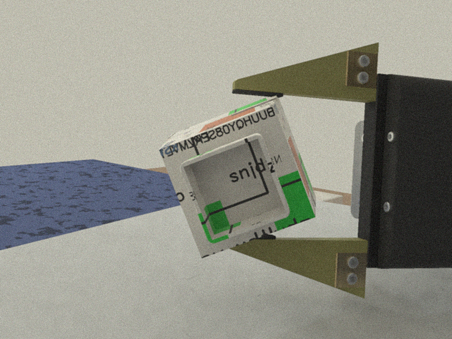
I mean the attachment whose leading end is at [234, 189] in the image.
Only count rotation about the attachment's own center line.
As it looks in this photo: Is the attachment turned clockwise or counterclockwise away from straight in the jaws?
counterclockwise
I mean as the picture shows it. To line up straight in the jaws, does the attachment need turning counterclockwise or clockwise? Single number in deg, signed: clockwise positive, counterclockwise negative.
24
